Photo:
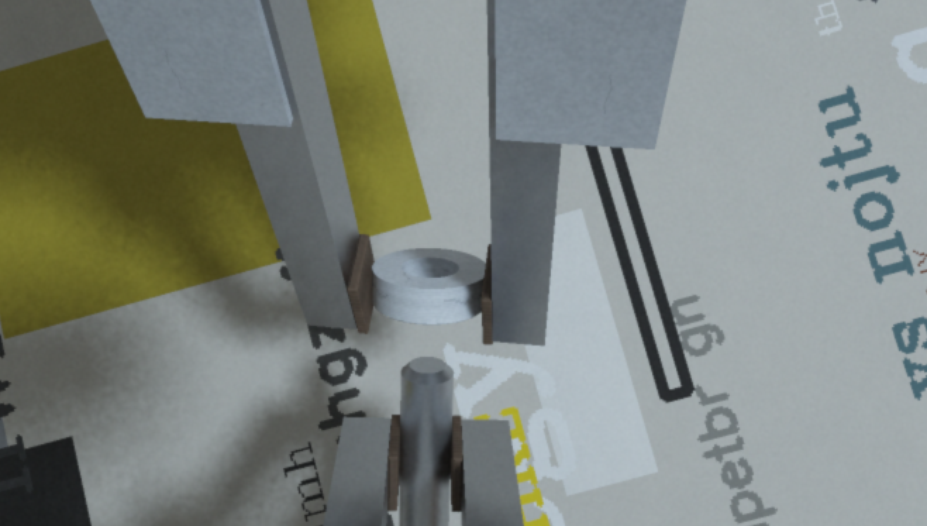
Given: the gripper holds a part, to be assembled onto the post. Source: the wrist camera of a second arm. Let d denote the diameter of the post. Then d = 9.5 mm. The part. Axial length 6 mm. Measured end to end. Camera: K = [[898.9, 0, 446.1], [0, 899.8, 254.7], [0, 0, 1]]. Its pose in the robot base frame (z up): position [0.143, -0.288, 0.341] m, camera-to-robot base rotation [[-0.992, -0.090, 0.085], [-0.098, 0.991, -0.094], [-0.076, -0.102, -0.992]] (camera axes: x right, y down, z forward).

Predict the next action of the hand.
Move the part 1.3 mm nearer to the camera. Then push it straight on.
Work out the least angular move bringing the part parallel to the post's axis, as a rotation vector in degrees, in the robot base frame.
[0, 0, 0]
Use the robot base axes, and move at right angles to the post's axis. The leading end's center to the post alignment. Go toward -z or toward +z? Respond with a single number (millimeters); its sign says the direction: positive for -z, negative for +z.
-1.2
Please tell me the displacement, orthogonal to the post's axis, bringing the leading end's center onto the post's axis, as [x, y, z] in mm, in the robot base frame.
[0.0, 0.6, 1.2]
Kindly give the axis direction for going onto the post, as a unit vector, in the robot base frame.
[-0.03, 0.90, -0.43]
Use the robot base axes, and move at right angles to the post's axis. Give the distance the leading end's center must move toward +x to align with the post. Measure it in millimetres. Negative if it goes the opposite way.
0.0
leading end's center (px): [429, 302]
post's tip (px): [427, 364]
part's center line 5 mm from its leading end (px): [430, 275]
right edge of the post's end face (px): [445, 365]
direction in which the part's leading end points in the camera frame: [-0.02, 0.94, 0.34]
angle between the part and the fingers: 36°
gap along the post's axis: 11.6 mm
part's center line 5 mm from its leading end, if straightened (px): [430, 275]
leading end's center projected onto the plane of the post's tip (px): [428, 361]
